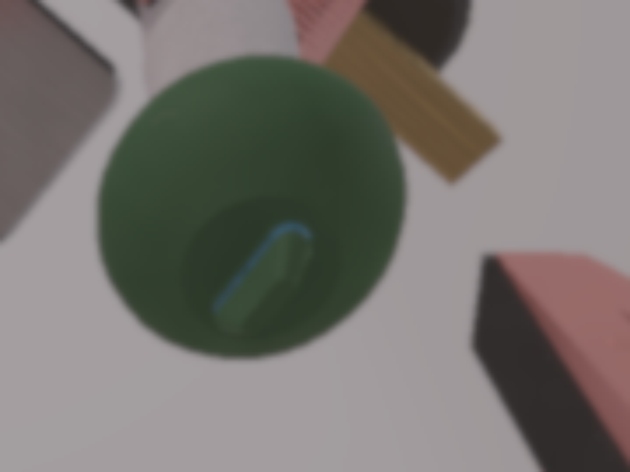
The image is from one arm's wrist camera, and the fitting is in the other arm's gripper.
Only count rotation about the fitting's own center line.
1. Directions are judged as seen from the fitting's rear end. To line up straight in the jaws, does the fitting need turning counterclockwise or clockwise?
Counterclockwise

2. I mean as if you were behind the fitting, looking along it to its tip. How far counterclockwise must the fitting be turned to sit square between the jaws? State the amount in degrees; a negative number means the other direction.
10

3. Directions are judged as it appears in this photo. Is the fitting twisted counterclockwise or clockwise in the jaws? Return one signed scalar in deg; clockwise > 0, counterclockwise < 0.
-10
